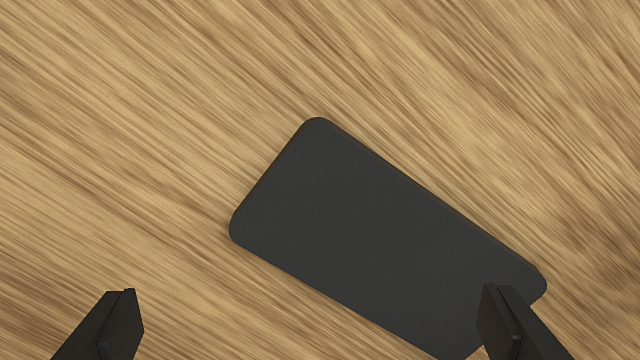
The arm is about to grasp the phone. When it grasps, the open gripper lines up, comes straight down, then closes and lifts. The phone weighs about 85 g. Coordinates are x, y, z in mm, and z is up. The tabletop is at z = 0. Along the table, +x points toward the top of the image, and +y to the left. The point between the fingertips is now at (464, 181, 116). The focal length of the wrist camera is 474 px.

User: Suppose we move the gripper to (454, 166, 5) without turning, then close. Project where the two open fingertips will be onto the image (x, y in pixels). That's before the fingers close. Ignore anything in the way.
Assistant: (255, 152) and (429, 150)

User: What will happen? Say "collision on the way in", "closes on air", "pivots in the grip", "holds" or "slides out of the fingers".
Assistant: slides out of the fingers

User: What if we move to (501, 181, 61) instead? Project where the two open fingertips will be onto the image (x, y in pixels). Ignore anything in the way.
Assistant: (177, 84) and (438, 83)

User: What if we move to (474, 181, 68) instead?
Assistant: (182, 175) and (435, 173)

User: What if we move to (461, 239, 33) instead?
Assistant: (54, 168) and (258, 166)
